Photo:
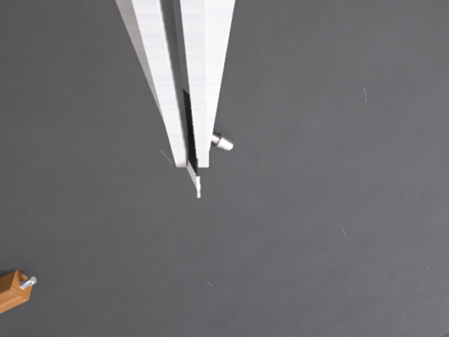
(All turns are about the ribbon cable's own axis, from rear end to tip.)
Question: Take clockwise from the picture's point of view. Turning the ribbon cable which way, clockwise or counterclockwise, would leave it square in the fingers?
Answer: clockwise

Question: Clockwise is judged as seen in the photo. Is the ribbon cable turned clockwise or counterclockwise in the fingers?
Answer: counterclockwise
